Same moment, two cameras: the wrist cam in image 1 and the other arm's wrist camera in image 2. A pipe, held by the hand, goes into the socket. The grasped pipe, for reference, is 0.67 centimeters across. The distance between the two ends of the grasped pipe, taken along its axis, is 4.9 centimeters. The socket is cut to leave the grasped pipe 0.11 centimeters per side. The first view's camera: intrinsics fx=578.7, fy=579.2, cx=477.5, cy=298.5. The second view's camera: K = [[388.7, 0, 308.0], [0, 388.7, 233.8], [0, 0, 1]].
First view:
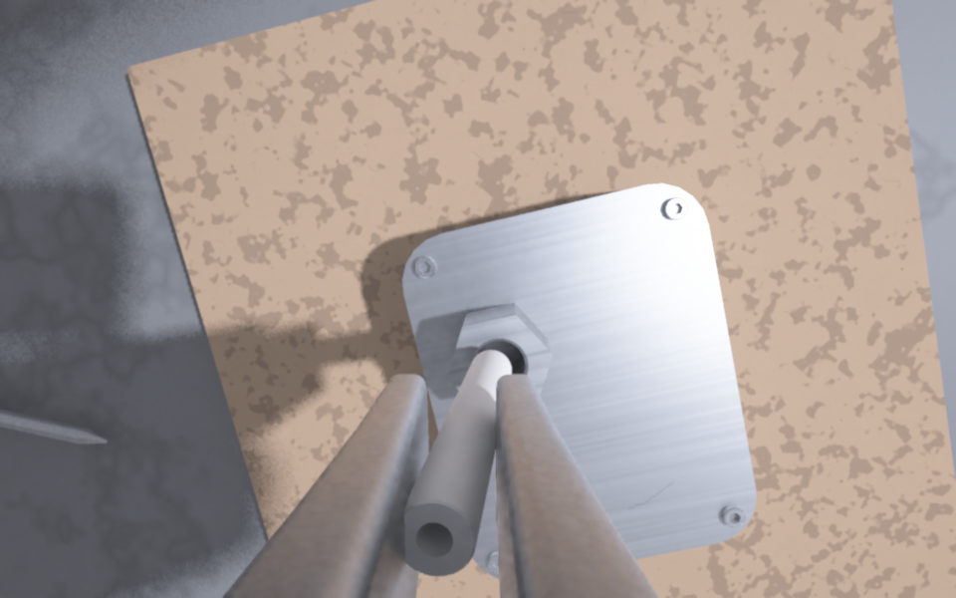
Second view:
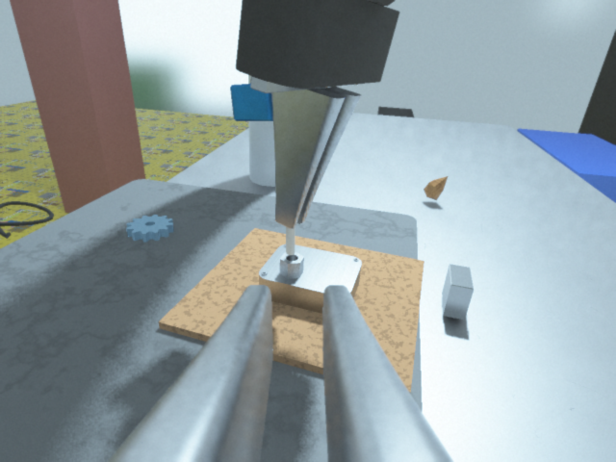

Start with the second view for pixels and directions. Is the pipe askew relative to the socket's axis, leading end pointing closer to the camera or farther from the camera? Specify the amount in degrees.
farther, 4°
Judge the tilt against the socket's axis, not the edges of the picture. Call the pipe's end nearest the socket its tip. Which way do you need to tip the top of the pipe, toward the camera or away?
away
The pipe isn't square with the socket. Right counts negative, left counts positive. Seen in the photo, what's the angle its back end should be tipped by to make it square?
-2°
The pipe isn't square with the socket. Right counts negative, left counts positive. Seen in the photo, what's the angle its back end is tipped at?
2°
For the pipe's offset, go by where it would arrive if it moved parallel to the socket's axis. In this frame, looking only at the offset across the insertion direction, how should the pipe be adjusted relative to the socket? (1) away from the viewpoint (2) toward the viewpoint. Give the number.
1
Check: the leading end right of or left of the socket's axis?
left
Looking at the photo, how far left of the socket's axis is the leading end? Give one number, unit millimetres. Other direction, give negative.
1.3
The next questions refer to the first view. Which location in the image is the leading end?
[491, 369]
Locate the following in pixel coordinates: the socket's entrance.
[499, 366]
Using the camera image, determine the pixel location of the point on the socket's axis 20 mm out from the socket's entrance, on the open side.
[499, 403]
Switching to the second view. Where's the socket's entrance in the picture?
[292, 257]
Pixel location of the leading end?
[290, 252]
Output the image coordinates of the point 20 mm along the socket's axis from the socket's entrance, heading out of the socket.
[292, 234]
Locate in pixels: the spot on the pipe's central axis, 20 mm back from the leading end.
[290, 230]
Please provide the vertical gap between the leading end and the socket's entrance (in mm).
4.9 mm
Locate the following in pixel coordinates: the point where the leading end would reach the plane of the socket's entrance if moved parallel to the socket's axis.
[290, 258]
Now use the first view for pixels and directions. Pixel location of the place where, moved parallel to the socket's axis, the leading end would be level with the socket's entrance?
[491, 362]
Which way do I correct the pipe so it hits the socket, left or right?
right
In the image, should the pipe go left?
No
